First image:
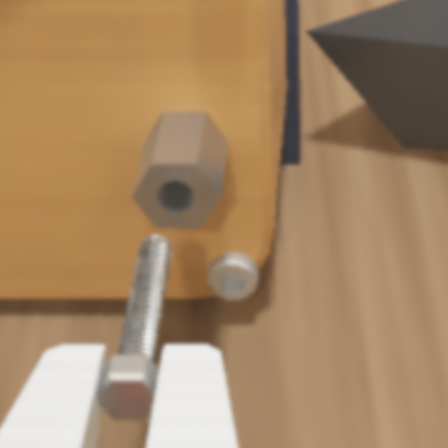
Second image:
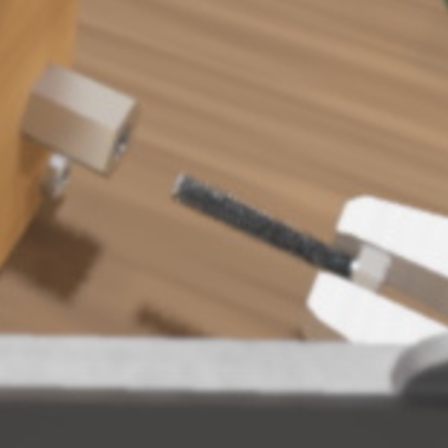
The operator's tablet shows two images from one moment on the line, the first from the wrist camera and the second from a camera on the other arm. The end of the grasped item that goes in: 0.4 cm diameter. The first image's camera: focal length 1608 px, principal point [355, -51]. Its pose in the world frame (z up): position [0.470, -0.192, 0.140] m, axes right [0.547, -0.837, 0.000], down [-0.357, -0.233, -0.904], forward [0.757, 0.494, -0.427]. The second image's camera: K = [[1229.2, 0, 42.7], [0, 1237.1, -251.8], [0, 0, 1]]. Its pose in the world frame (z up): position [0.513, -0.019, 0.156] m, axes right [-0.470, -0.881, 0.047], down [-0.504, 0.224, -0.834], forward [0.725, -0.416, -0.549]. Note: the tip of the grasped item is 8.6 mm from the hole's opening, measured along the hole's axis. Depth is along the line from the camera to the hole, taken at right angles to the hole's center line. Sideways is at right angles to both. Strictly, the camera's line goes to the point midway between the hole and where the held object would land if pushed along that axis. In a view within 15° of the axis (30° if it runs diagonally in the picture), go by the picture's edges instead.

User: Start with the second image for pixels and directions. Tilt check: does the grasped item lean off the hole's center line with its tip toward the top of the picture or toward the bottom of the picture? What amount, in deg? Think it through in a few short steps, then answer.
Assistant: Tip at [178, 186]
20 mm back along its center line: [331, 260]
If it were straight, that would be at [331, 260]
The difference has a component of 0.4 px toward the bottom of the picture
At about 8.77 px/mm, that's 0.4 / 8.77 = 0.0 mm
Its tail end leans asin(0.0 / 20) = 0° that way
Answer: 0 deg

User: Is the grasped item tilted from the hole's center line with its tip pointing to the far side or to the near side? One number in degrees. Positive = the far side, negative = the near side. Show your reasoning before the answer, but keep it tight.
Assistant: If it were straight, the grasped item would be seen about 80° from end-on
It's seen about 81° from end-on
Its tail end leans 81 - 80 = 1° to the far side, so its tip points to the near side
Answer: -1

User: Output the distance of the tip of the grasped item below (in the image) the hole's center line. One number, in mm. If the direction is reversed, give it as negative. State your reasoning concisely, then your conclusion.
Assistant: Tip at [178, 186], hole at [122, 140]
Gap along the axis ≈ 8.6 mm
Pushed straight in, it lands at [116, 156]
Its miss has a component of 17.1 px toward the bottom of the picture
Scale that way ≈ 8.11 px/mm
Offset = 17.1 / 8.11 = 2.1 mm
Answer: 2.1

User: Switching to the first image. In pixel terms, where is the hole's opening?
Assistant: [176, 196]

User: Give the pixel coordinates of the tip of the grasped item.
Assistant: [155, 247]

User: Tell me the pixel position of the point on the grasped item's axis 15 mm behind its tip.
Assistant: [140, 329]

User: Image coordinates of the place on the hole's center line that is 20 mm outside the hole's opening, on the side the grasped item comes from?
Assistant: [156, 297]

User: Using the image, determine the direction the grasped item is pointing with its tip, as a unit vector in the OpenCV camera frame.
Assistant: [0.00, -0.44, 0.90]

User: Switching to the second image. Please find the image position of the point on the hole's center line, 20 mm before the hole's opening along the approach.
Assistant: [269, 210]

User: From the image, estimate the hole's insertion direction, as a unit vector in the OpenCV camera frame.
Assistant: [-0.87, -0.30, 0.38]

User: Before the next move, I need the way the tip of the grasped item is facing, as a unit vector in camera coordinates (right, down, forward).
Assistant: [-0.87, -0.31, 0.37]

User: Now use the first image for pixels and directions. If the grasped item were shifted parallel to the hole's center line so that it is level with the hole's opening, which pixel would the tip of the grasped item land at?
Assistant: [164, 206]
